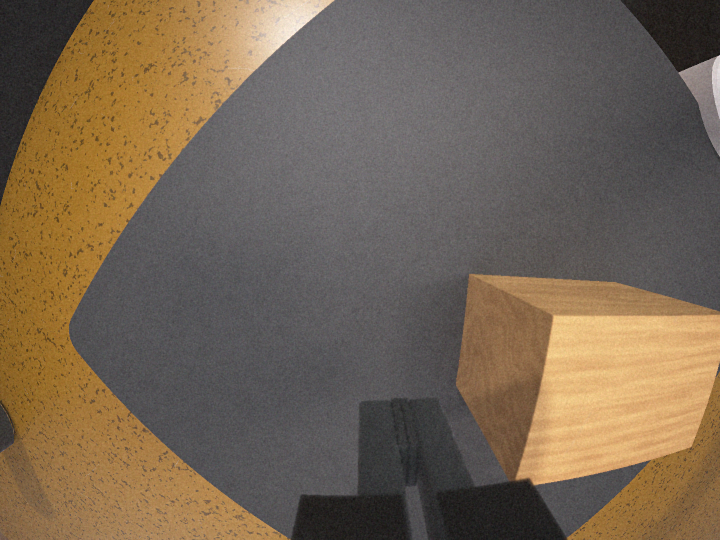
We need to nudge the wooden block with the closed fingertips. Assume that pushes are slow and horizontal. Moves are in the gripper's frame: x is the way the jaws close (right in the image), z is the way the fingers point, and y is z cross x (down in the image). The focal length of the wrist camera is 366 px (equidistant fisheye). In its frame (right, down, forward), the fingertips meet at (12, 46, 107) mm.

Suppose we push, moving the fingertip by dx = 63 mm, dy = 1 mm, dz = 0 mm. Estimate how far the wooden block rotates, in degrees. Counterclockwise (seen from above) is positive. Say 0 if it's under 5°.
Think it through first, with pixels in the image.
The push goes from (398, 416) to (575, 398).
In the image, it goes mostly right.
The center of mass is at (584, 359). Projected to the push's height, it's at (629, 388).
The push's line passes through the center of mass.
Pushing right, through the center of mass, slides it with almost no turn.
Answer: 0

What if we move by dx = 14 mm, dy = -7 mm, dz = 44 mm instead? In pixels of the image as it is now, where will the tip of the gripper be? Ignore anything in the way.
(422, 347)

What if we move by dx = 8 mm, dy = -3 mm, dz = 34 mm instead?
(410, 365)

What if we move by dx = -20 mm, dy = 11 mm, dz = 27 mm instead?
(341, 407)

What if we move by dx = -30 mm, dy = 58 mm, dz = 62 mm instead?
(328, 452)

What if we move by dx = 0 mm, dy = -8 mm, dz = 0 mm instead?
(399, 393)

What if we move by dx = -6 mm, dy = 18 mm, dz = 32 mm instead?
(375, 414)

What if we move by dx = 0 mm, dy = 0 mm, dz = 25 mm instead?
(392, 382)

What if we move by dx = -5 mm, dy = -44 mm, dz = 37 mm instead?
(375, 262)
